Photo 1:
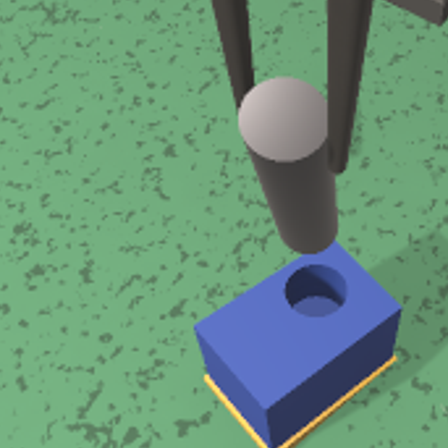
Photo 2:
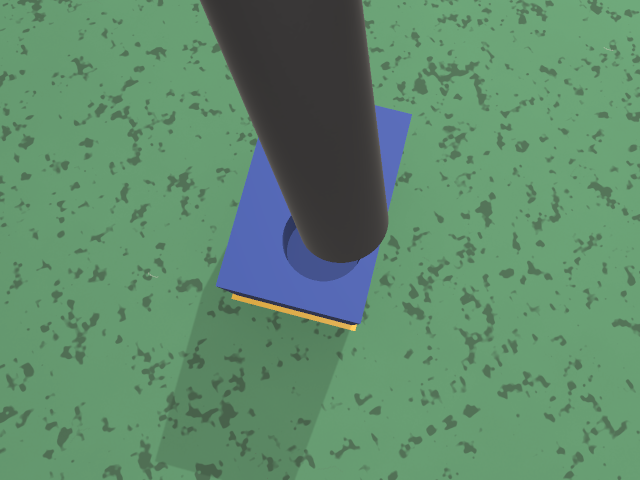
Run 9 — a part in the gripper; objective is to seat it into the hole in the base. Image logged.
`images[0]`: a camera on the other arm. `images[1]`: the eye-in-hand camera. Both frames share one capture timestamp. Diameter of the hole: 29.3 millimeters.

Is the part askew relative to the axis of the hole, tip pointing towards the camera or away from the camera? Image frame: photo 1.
Away
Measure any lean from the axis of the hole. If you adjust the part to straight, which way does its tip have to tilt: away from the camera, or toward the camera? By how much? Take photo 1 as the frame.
Toward the camera, 20.0 degrees
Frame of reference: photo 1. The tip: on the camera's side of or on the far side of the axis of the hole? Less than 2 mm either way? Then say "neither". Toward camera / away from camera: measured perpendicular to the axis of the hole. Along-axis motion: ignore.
Far side
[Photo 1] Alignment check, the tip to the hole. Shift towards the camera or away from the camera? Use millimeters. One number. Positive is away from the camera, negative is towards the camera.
-4.5
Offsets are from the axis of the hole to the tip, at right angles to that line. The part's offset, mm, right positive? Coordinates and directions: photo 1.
-3.1 mm
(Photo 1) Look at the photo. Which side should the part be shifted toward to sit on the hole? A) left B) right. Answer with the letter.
B
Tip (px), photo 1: (308, 225)
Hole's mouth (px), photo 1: (316, 290)
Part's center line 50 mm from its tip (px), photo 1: (299, 184)
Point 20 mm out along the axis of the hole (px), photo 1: (316, 266)
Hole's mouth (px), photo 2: (323, 240)
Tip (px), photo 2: (343, 221)
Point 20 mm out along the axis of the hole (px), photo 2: (323, 230)
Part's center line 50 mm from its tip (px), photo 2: (311, 105)
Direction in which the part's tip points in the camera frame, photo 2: [0.16, 0.45, 0.88]
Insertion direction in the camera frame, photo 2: [0.00, 0.15, 0.99]
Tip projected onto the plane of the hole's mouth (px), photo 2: (338, 245)
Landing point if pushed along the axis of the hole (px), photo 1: (309, 282)
